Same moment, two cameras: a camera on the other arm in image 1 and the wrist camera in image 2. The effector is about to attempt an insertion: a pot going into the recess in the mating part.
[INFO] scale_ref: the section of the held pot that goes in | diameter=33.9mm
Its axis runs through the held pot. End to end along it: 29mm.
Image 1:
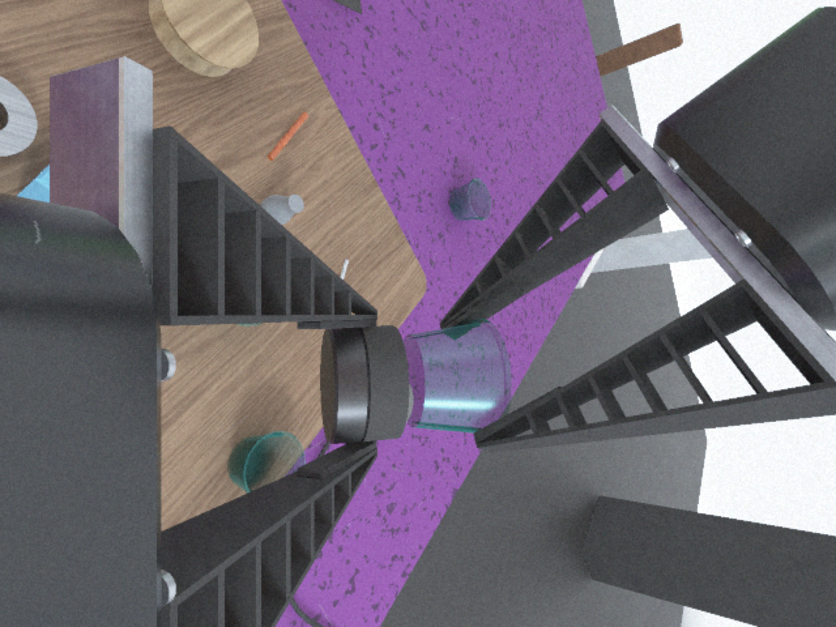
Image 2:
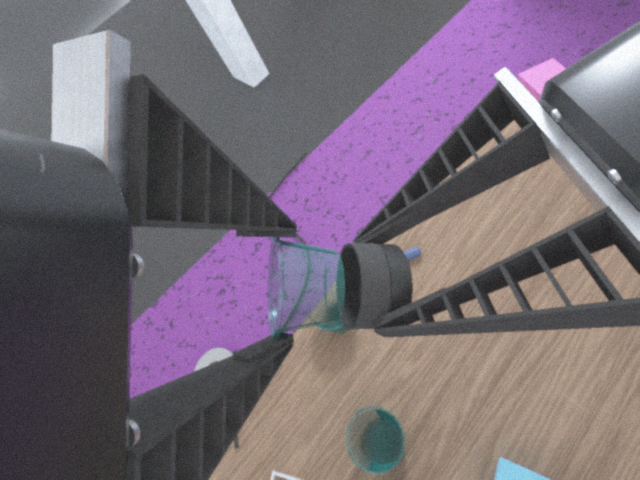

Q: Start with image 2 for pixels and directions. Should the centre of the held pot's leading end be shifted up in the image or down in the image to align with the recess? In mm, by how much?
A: 0.0 mm
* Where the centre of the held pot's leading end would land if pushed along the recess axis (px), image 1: [392, 381]
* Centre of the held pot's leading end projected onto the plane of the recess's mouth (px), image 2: [347, 285]
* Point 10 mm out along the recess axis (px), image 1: [418, 380]
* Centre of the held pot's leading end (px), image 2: [334, 285]
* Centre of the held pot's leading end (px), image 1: [410, 380]
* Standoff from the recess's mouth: 6.7 mm
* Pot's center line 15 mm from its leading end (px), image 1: [448, 378]
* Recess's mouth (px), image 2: [347, 285]
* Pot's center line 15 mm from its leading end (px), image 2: [303, 285]
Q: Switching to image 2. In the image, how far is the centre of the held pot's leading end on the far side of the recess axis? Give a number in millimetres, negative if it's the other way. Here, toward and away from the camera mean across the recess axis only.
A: 0.0
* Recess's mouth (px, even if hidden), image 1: [392, 381]
